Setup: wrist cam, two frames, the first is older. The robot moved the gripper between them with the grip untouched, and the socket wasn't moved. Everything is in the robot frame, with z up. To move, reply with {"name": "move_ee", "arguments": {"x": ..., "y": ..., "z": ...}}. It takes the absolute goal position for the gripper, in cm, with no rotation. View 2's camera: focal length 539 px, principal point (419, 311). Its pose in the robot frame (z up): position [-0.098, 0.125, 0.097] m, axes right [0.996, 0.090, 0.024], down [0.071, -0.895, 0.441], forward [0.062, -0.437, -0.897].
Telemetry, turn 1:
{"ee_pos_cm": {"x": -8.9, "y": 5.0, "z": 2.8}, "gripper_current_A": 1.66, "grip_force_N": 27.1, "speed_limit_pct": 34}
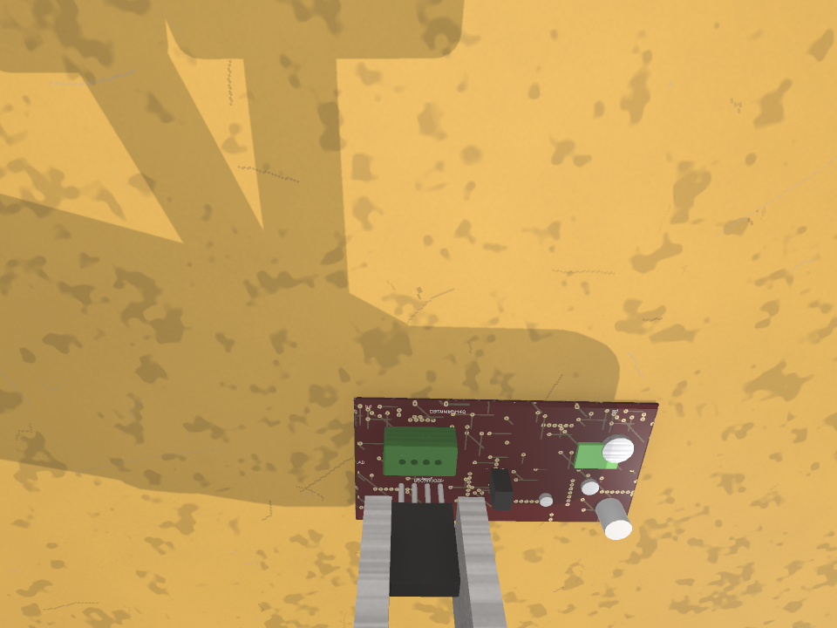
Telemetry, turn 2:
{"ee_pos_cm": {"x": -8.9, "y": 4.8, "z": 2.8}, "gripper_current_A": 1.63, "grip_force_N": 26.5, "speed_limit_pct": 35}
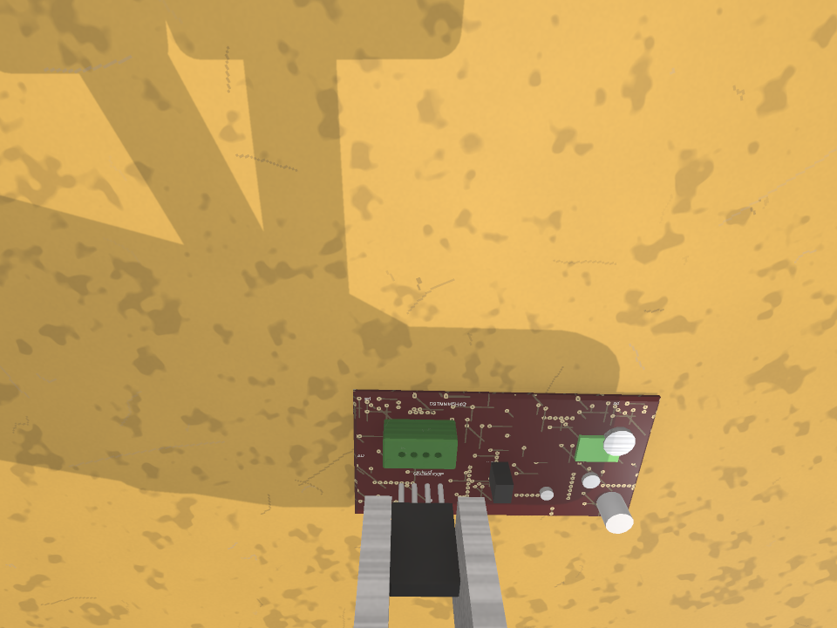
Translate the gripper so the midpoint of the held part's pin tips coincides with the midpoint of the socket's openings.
{"name": "move_ee", "arguments": {"x": -8.9, "y": 4.8, "z": 1.9}}
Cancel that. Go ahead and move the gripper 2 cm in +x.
{"name": "move_ee", "arguments": {"x": -6.9, "y": 4.8, "z": 2.8}}
